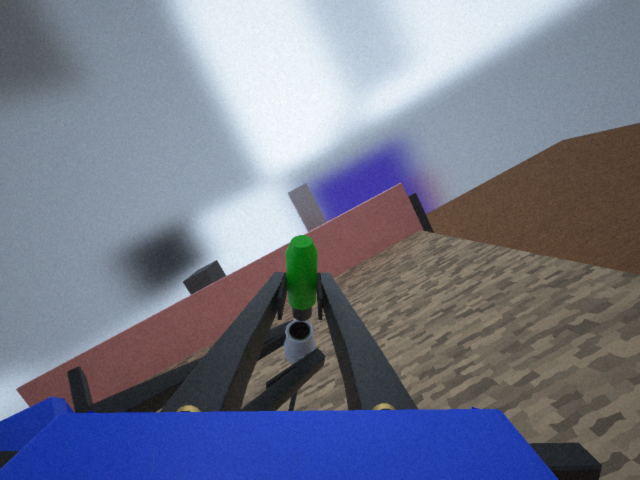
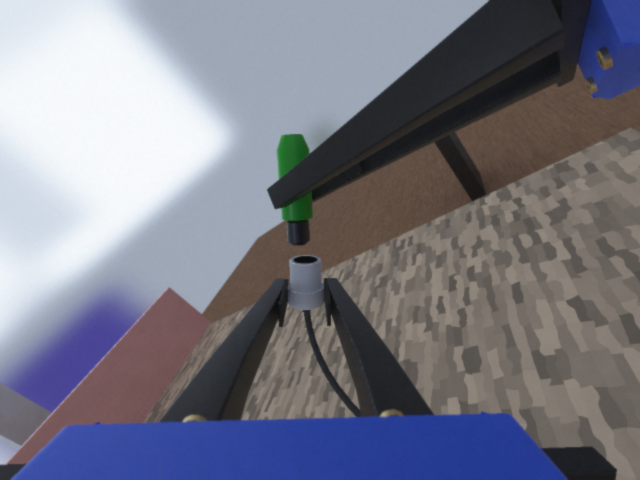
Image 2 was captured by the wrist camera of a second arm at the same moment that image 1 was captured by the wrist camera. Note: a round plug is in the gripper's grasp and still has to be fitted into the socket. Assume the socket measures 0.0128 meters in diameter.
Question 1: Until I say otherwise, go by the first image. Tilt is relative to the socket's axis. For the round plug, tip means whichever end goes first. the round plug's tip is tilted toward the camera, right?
yes
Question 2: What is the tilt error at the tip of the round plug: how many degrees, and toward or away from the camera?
3.3° toward the camera
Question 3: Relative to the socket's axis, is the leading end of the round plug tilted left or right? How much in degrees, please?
Left, 0.1°
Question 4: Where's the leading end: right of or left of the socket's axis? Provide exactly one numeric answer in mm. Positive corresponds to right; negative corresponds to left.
1.8
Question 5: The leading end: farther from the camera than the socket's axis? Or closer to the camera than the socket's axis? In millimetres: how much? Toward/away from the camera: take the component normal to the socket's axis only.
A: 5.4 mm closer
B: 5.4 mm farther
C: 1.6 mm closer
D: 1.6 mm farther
B
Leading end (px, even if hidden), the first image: (302, 315)
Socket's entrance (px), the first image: (299, 330)
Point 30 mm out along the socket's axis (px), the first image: (298, 297)
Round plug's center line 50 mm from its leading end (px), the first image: (301, 249)
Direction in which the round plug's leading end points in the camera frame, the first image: [-0.03, 0.81, 0.58]
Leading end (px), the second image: (299, 243)
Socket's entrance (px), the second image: (305, 259)
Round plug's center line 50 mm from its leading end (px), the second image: (292, 146)
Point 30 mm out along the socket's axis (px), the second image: (304, 203)
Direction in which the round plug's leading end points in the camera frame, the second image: [0.05, 0.97, 0.23]
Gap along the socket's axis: 7.5 mm
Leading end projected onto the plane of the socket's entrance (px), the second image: (299, 257)
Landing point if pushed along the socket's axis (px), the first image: (302, 322)
